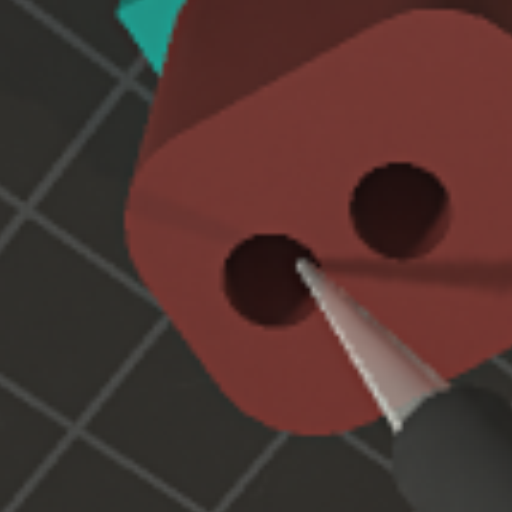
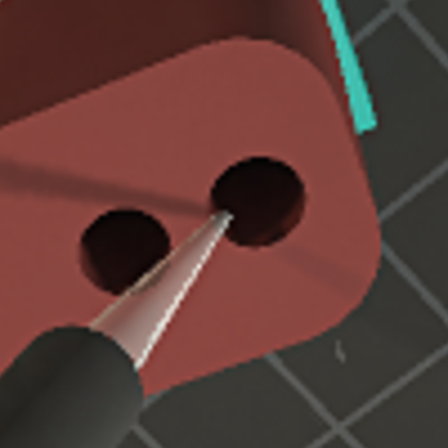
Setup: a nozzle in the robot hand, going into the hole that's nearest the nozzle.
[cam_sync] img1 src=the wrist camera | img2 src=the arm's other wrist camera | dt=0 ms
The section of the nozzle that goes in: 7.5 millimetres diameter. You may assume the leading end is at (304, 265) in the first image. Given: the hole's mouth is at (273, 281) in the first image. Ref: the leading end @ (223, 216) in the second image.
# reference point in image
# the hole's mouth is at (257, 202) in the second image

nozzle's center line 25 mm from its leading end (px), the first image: (377, 352)
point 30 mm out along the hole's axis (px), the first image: (262, 401)
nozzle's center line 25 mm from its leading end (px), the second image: (156, 296)
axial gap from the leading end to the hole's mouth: 0.4 mm
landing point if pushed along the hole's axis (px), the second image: (223, 215)
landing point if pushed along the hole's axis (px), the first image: (304, 264)
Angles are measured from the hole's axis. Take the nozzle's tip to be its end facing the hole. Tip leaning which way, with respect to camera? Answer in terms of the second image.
Away from the camera.
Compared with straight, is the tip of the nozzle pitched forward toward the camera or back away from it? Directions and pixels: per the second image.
The tip is pitched back away from the camera.
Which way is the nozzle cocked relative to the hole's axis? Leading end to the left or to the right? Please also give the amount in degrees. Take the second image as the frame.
right, 16 deg
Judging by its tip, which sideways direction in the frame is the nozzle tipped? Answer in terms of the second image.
Right
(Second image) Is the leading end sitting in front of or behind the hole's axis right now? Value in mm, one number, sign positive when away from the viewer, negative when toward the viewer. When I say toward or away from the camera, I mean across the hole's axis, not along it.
1.0
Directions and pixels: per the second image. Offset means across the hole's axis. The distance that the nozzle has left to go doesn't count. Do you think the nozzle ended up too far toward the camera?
No
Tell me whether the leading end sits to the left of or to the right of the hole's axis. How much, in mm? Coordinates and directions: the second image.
left, 3.7 mm
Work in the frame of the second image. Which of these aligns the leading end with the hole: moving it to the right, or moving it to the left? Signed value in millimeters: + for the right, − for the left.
3.7
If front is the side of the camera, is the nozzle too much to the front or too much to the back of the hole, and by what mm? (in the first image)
Too much to the front, 2.3 mm.
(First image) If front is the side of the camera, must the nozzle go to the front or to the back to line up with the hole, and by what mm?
To the back, 2.3 mm.
